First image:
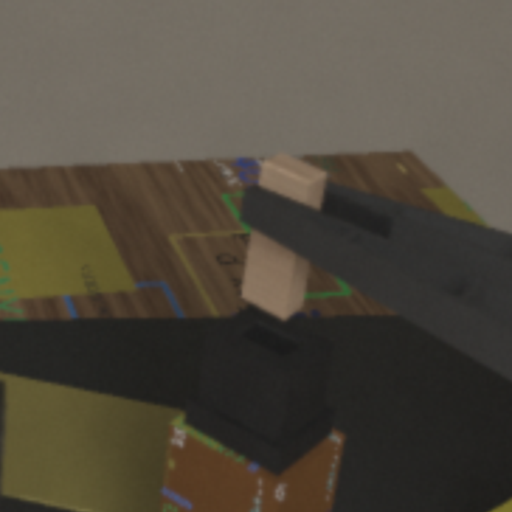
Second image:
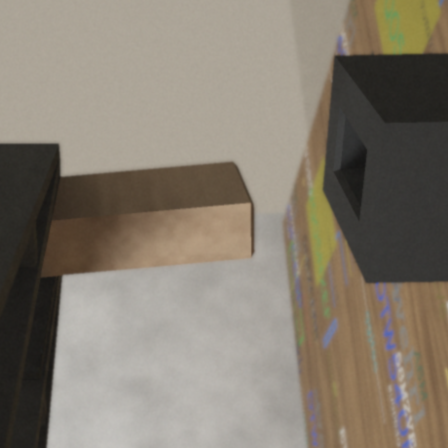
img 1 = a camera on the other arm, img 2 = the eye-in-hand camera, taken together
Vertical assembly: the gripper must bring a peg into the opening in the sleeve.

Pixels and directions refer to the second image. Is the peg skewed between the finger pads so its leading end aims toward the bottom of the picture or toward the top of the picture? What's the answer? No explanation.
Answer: up

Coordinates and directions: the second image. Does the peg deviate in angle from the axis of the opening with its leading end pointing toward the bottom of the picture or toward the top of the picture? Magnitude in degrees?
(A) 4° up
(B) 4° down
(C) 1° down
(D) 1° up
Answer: A

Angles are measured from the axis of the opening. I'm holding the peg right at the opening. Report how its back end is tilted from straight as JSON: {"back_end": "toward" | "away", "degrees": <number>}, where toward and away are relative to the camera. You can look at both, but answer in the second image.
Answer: {"back_end": "toward", "degrees": 2}

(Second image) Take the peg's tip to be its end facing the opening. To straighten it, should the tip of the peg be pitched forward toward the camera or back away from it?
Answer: The tip should be pitched forward toward the camera.

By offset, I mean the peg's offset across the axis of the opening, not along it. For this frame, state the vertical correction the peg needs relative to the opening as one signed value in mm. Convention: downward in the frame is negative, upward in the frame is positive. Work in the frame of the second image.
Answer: +5.2 mm

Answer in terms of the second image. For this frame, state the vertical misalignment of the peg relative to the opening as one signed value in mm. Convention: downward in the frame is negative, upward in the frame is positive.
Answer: -5.2 mm
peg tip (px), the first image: (271, 303)
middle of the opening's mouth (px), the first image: (270, 337)
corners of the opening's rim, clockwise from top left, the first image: (239, 333), (257, 321), (301, 342), (283, 354)
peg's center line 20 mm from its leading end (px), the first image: (283, 229)
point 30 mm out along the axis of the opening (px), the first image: (286, 224)
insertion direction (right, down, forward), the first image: [-0.07, 0.91, 0.41]
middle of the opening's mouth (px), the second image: (348, 161)
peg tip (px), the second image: (246, 207)
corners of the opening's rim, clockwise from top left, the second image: (340, 113), (365, 153), (358, 213), (334, 169)
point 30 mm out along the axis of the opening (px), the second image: (94, 166)
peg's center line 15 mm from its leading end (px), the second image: (119, 218)
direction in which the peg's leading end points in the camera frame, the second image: [1.00, -0.09, 0.02]
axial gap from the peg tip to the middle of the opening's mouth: 12.1 mm
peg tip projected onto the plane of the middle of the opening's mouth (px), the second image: (348, 205)
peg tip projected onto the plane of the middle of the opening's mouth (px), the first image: (264, 349)

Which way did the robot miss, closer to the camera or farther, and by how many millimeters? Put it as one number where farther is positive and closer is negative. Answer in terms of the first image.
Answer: -5.1 mm

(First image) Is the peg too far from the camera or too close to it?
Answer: Too close to the camera, by 5.1 mm.
